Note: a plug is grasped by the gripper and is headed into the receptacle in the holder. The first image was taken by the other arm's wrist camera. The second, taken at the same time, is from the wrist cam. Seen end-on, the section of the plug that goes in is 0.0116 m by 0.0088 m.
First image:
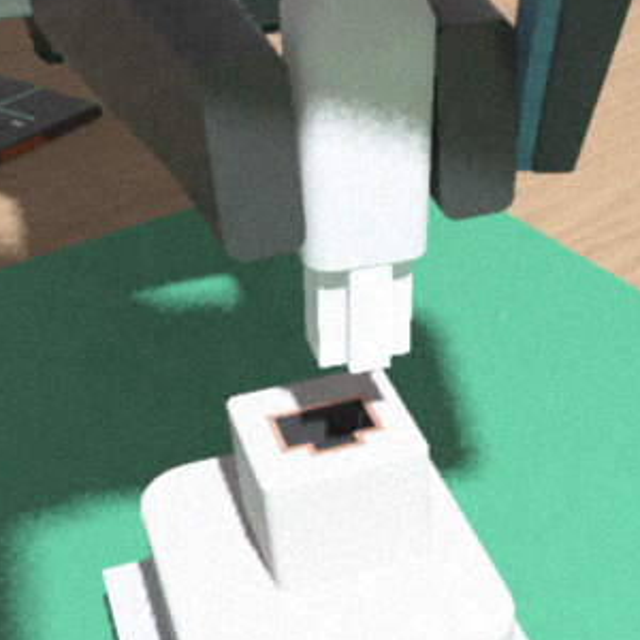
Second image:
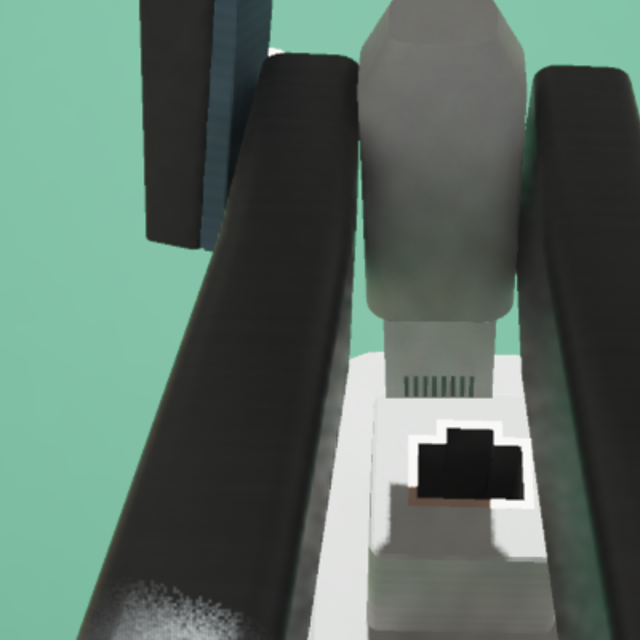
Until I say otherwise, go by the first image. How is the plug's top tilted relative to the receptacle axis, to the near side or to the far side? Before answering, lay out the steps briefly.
If it were straight, the plug would be seen about 57° from end-on
It's seen about 54° from end-on
Its top leans 57 - 54 = 3° to the near side, so its tip points to the far side
Final answer: Near side
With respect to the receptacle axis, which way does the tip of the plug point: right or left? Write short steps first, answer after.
Tip at (357, 345)
30 mm back along its center line: (357, 126)
If it were straight, that would be at (337, 119)
The difference has a component of 18.8 px right
At about 8.99 px/mm, that's 18.8 / 8.99 = 2.1 mm
Its top leans asin(2.1 / 30) = 4° that way, so its tip points left
Final answer: Left
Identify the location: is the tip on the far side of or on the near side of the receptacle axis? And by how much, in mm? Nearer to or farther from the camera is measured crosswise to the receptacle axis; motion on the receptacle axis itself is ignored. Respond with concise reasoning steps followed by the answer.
The first image: tip at (357, 345), receptacle at (324, 422)
The second image: tip at (438, 375), receptacle at (470, 471)
Let g be the gap along the axis, d the offset away from the first image's camera, and s the offset to the right in the first image
s ≈ 5.2 mm
In the first image it looks 9.3 mm out along the axis: 0.81 g + 0.59 d - 0.01 s = 9.3
In the second image it looks 9.7 mm out along the axis: 0.52 g - 0.85 d + 0.08 s = 9.7
Solving: g = 13.5 mm, d = -2.7 mm
Final answer: Near side, 2.7 mm
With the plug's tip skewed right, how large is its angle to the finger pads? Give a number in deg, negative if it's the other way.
-3
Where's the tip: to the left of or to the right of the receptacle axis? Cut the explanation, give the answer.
Right
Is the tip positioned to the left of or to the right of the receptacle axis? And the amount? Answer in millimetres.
Right, 5.2 mm
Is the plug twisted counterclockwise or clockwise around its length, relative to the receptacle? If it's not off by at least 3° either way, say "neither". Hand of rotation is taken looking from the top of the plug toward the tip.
neither
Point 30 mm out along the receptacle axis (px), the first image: (302, 221)
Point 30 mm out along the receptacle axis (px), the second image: (493, 314)
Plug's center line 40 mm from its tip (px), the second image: (442, 96)
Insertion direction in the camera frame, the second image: [-0.06, 0.66, 0.75]
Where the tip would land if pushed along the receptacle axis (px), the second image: (431, 441)
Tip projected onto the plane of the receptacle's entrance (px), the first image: (364, 431)
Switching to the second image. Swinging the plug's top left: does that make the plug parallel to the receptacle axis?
No
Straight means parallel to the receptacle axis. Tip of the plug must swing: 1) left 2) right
1
